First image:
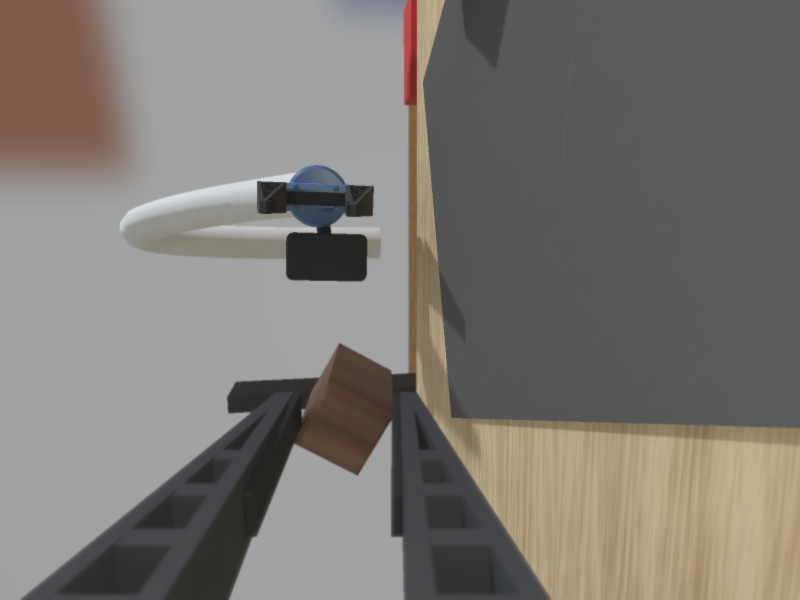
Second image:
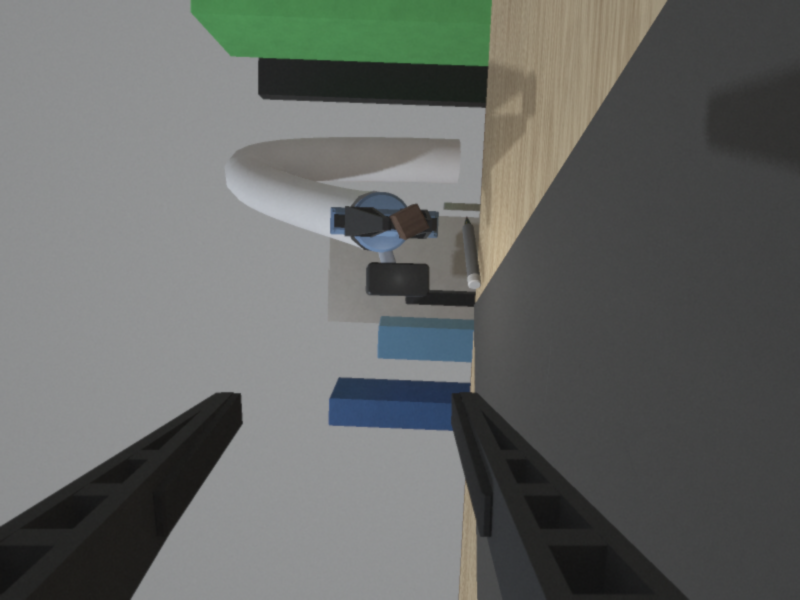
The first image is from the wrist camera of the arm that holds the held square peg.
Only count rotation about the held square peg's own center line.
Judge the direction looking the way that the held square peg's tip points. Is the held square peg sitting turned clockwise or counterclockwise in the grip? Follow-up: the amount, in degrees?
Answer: Clockwise, 30 degrees
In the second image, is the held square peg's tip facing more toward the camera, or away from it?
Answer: Toward
